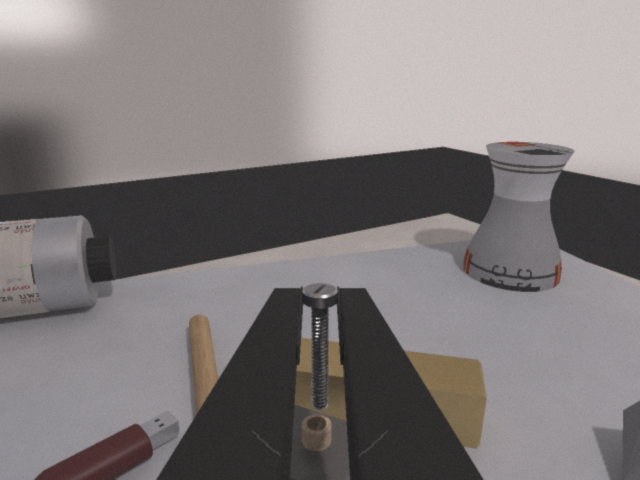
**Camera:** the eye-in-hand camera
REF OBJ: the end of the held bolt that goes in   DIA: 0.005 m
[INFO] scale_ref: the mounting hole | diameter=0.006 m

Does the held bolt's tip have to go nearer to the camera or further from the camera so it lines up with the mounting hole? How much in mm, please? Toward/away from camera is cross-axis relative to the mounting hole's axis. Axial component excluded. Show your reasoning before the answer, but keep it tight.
Bottom at [319, 405], mounting hole at [316, 423]
Gap along the axis ≈ 6.6 mm
Pushed straight in, it lands at [319, 423]
Its miss has a component of 0.3 px further from the camera
Scale that way ≈ 2.36 px/mm
Offset = 0.3 / 2.36 = 0.1 mm
Answer: 0.1 mm nearer
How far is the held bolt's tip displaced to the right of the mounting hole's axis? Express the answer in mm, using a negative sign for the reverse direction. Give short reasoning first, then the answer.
Bottom at [319, 405], mounting hole at [316, 423]
Gap along the axis ≈ 6.6 mm
Pushed straight in, it lands at [319, 423]
Its miss has a component of 3.3 px to the right
Scale that way ≈ 3.34 px/mm
Offset = 3.3 / 3.34 = 1.0 mm
Answer: 1.0
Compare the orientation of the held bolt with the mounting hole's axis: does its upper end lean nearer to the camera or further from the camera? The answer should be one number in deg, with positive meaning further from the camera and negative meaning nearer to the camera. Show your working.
If it were straight, the held bolt would be seen about 51° from end-on
It's seen about 53° from end-on
Its upper end leans 53 - 51 = 2° further from the camera, so its bottom points nearer to the camera
Answer: 2
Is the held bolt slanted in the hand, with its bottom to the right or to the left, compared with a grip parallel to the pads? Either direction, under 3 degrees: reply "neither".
neither
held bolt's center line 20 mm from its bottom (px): [319, 345]
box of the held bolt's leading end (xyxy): [311, 400, 328, 410]
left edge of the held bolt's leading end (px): [311, 405]
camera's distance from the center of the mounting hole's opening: 15.3 cm
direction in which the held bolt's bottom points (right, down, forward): [0.00, 0.95, 0.30]
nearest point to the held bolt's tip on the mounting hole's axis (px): [316, 405]
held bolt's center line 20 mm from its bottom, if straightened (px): [319, 346]
